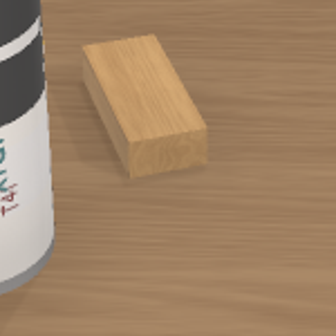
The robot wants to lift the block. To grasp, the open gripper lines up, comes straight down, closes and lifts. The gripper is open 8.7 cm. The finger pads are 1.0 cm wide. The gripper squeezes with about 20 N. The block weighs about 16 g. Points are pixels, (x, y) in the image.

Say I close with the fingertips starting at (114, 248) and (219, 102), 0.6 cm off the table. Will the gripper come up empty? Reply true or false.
true
